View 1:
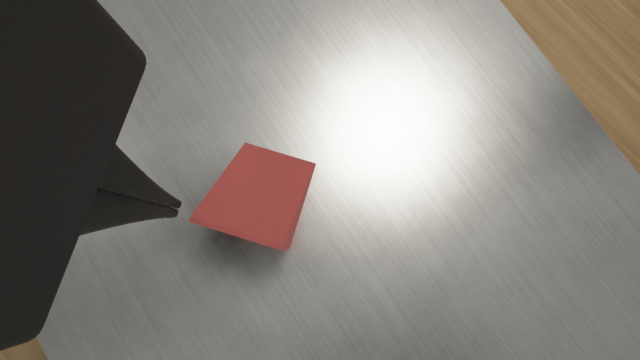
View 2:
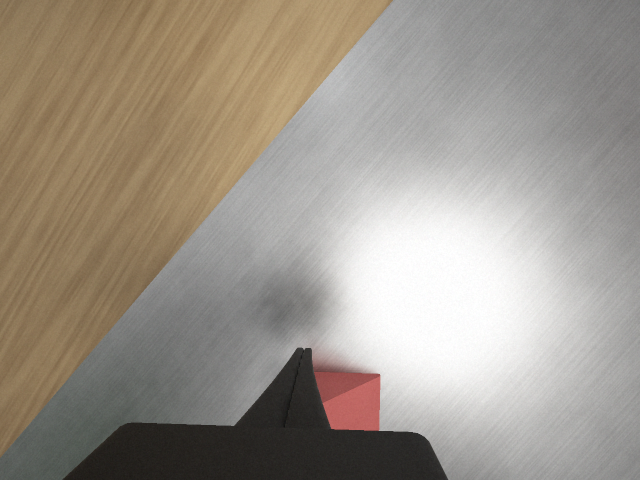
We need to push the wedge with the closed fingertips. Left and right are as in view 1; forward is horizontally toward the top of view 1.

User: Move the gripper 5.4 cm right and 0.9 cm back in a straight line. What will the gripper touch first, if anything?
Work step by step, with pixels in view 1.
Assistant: Path of the gripper's tip: [161, 204] to [288, 226]
Height above the table: 3.4 cm to 3.4 cm
After 0.7 cm, a finger hits the wedge at [190, 216].
Answer: The wedge
